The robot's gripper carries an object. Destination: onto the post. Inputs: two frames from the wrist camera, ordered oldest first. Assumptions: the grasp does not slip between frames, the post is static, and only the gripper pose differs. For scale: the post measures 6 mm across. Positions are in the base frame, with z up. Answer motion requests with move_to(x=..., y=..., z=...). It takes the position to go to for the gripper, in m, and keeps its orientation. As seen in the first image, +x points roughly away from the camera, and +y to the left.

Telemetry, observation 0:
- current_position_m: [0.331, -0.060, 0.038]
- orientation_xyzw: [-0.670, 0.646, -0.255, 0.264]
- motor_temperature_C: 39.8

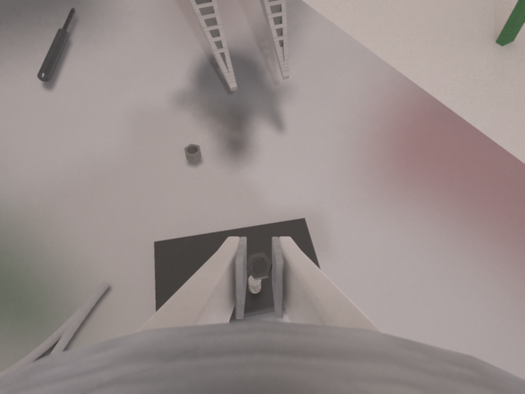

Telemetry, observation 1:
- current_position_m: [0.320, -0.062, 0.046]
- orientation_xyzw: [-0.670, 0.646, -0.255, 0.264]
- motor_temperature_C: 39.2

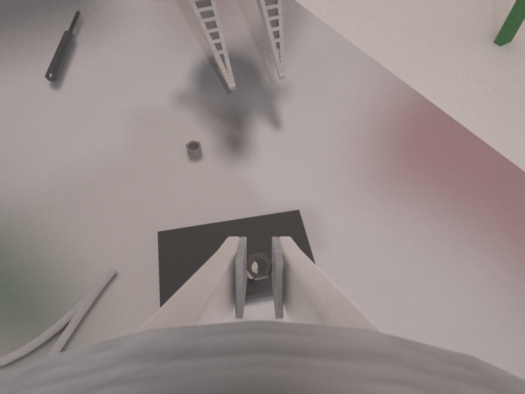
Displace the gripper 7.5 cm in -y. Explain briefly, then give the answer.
Now at [0.320, -0.062, 0.046]
Move by [0.000, -0.075, 0.000]
x: 0.320 + 0.000 = 0.320
y: -0.062 - 0.075 = -0.137
z: 0.046 + 0.000 = 0.046
Final answer: move_to(x=0.320, y=-0.137, z=0.046)

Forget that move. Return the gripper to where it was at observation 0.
move_to(x=0.331, y=-0.060, z=0.038)

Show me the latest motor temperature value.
39.2 C
